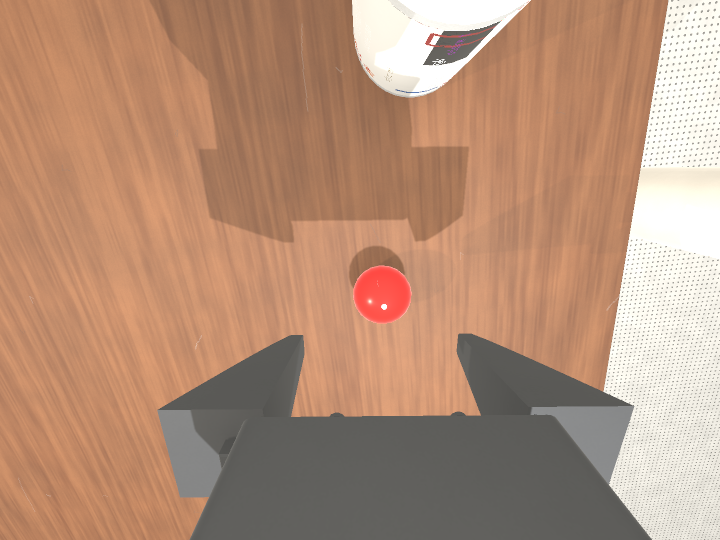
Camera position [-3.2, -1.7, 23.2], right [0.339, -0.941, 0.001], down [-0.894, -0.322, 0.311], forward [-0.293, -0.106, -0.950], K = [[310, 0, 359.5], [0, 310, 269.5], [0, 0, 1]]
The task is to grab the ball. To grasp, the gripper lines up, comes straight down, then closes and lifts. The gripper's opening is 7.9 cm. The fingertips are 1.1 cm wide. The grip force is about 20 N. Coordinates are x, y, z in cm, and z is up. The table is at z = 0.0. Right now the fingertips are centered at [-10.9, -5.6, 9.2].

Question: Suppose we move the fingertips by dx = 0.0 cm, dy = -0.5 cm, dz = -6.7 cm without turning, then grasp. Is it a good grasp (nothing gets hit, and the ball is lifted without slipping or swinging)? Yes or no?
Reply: Yes
